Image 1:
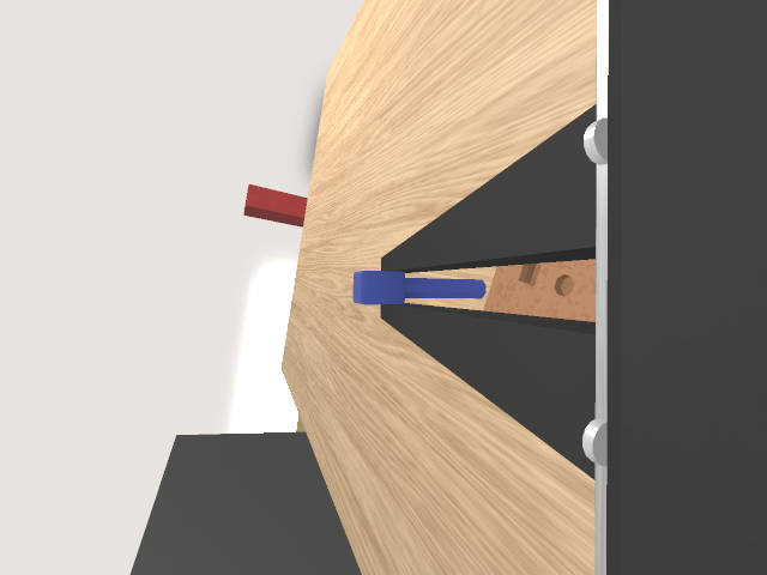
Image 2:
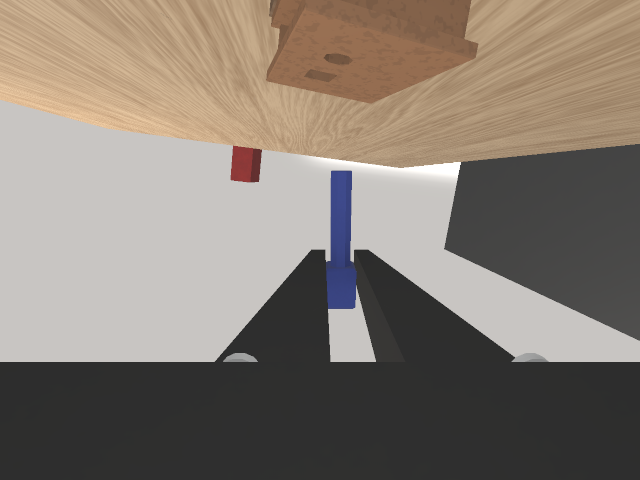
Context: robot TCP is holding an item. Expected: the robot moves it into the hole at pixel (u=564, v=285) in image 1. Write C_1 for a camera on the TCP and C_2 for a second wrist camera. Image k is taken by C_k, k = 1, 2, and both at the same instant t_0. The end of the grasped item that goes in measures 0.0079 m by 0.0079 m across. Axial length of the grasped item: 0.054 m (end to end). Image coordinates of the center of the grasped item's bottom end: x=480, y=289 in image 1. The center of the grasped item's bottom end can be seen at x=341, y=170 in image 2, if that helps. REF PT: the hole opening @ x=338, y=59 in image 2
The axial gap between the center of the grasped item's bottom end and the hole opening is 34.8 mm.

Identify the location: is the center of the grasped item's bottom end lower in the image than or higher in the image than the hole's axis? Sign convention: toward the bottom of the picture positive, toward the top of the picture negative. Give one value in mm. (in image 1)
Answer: 7.9

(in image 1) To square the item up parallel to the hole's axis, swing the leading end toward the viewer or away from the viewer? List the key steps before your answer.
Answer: If it were straight, the item would be seen about 51° from end-on
It's seen about 53° from end-on
Its tail end leans 53 - 51 = 2° away from the viewer, so its leading end points toward the viewer
So: Away

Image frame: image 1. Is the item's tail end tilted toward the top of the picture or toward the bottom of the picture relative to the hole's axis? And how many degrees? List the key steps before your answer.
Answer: Leading end at x=480, y=289
50 mm back along its center line: x=368, y=287
If it were straight, that would be at x=371, y=270
The difference has a component of 17.4 px toward the bottom of the picture
At about 2.71 px/mm, that's 17.4 / 2.71 = 6.4 mm
Its tail end leans asin(6.4 / 50) = 7° that way, so its leading end points toward the top of the picture
So: Down, 7 deg

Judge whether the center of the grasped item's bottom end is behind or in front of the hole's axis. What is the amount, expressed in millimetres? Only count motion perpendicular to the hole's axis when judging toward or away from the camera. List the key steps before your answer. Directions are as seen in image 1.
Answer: Image 1: leading end at x=480, y=289, hole at x=564, y=285
Image 2: leading end at x=341, y=170, hole at x=338, y=59
Let g be the gap along the axis, d the offset away from image 1's camera, and s the offset downward in image 1
s ≈ 7.9 mm
In image 1 it looks 30.1 mm out along the axis: 0.63 g + 0.77 d - 0.03 s = 30.1
In image 2 it looks 36.7 mm out along the axis: 0.95 g + 0.32 d + 0.04 s = 36.7
Solving: g = 34.5 mm, d = 11.1 mm
So: Behind, 11.1 mm

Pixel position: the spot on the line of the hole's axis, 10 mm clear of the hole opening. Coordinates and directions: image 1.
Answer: x=547, y=282

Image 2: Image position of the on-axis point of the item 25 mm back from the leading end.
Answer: x=340, y=234

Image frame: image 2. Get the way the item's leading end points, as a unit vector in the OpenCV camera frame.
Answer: [0.00, -0.98, -0.22]

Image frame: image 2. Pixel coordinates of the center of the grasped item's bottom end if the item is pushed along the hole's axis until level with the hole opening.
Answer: x=354, y=73

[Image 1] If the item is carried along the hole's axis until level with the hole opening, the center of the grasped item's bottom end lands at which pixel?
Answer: x=540, y=299

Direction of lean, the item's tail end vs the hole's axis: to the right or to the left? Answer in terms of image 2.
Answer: Right

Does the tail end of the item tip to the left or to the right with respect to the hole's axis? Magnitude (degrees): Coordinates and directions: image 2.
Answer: Right, 7 deg

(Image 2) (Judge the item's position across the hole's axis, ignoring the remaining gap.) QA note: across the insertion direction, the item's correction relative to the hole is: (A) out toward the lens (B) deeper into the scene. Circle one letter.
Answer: A

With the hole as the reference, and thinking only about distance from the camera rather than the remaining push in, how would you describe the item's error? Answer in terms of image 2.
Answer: Further from the camera than the target
